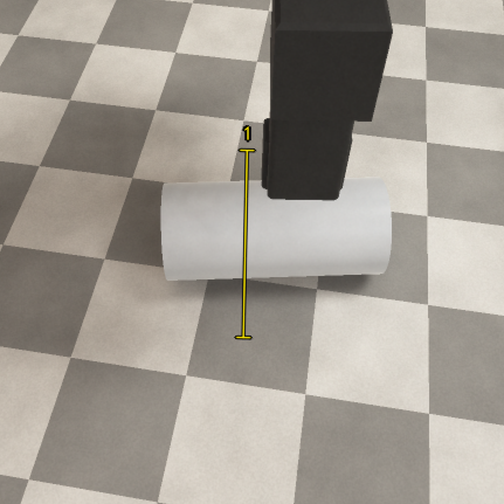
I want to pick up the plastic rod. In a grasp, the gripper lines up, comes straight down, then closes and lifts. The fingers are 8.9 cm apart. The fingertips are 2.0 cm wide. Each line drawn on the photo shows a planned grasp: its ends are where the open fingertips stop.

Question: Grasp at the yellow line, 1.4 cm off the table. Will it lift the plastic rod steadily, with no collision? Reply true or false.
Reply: true
